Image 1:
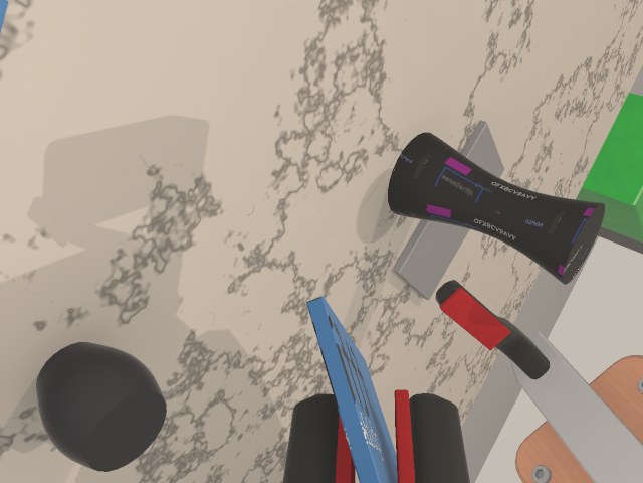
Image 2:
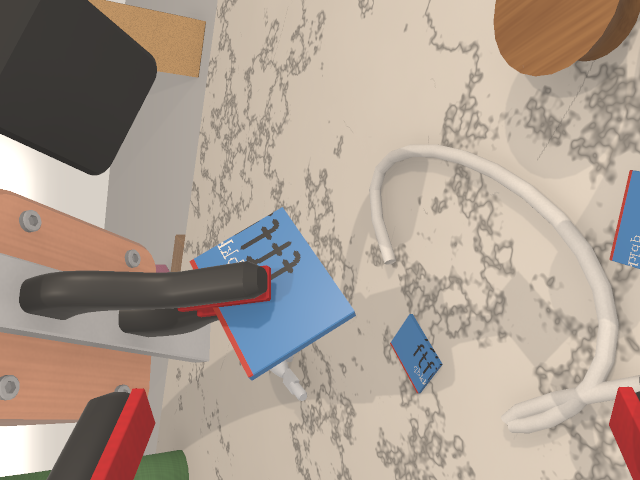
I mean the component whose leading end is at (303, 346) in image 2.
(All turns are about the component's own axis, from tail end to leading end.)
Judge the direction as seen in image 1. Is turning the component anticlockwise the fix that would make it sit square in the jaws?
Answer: no

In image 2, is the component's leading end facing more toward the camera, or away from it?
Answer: toward

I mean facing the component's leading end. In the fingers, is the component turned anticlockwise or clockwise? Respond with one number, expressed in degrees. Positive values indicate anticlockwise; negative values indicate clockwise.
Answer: -17
